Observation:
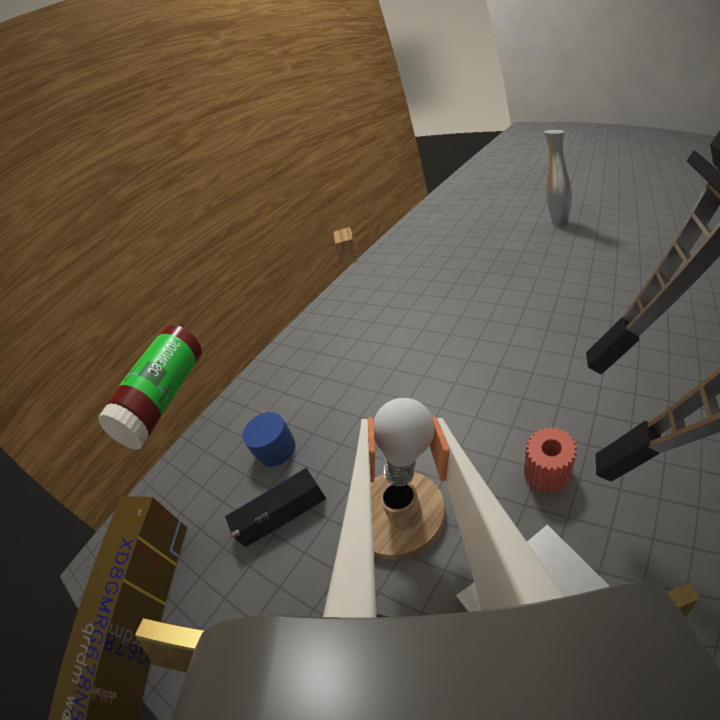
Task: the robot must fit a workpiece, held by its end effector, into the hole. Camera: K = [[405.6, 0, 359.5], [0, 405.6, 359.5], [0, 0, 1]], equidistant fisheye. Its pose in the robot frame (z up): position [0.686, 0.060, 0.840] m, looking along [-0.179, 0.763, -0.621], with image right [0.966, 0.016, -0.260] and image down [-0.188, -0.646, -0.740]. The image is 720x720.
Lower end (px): (398, 475)
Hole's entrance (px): (398, 495)
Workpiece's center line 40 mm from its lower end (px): (405, 410)
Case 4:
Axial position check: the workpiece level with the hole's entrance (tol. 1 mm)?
No
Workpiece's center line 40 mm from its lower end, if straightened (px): (379, 420)
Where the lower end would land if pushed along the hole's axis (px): (402, 484)
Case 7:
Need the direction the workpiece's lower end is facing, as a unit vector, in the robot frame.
[-0.26, -0.12, -0.96]
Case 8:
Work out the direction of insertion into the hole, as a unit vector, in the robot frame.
[0.00, 0.00, -1.00]
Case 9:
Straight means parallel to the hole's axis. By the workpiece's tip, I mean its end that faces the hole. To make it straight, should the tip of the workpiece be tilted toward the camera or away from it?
The tip should be tilted 3° away from the camera.
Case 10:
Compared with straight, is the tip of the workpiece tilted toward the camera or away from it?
The tip is tilted 3° toward the camera.
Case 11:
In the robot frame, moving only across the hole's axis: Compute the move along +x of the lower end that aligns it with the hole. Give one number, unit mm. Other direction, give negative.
-2.2
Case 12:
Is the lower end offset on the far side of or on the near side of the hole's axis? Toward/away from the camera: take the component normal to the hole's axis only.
Far side
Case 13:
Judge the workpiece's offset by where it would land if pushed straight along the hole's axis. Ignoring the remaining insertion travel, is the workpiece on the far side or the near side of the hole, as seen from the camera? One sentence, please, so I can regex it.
It is on the far side.
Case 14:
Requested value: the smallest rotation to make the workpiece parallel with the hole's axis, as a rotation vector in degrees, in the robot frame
[7, -15, 0]
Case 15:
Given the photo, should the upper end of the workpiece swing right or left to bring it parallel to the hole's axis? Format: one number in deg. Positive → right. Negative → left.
-16
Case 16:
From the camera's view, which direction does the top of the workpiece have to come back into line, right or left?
Left
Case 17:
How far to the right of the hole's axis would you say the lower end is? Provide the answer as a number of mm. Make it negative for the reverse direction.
+3.7
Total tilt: 16°
